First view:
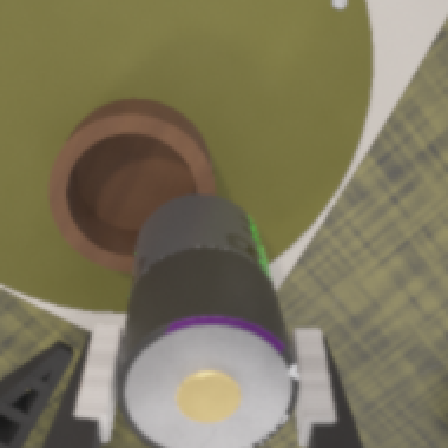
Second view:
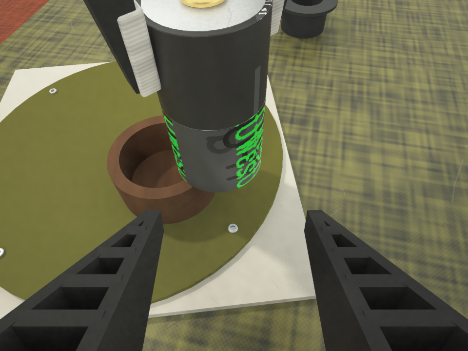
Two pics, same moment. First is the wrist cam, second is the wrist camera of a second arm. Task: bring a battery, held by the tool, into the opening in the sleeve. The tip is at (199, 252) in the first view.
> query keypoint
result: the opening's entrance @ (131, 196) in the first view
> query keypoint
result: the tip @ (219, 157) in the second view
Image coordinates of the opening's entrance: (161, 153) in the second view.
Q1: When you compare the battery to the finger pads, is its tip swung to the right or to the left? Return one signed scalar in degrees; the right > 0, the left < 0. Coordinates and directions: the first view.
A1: -3
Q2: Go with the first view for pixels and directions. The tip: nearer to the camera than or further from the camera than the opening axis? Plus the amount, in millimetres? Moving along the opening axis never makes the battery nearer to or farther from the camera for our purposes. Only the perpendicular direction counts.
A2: Further, 14.5 mm
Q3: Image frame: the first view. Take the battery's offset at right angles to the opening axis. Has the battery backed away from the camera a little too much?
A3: Yes
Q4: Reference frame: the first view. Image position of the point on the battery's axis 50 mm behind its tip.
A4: (206, 361)
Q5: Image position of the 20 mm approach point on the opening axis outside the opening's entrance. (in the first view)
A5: (125, 227)
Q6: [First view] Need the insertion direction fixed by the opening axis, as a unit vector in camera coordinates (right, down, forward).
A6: [0.02, -0.30, 0.95]
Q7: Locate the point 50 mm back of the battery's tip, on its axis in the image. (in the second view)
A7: (207, 39)
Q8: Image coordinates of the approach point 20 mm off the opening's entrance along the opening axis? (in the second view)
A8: (149, 116)
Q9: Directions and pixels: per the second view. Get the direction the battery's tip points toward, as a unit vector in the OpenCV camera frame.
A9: [0.02, 0.58, 0.81]
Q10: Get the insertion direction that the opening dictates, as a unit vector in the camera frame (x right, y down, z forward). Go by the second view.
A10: [0.02, 0.58, 0.81]
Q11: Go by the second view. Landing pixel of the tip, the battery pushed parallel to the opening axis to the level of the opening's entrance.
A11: (219, 157)
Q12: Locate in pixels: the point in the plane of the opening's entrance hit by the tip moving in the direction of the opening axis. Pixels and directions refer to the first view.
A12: (199, 252)
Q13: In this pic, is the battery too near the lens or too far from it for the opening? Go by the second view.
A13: Too near
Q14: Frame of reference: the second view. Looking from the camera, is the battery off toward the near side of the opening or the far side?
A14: Near side
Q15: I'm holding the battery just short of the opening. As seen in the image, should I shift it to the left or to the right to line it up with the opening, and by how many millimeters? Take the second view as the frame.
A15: To the left, 21.7 mm
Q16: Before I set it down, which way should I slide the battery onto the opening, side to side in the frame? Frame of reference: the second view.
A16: Left
